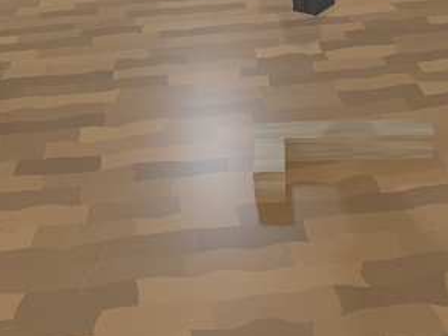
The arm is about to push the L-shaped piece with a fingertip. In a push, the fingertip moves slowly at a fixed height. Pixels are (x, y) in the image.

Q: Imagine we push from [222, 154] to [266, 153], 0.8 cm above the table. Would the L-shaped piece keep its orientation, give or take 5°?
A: Yes
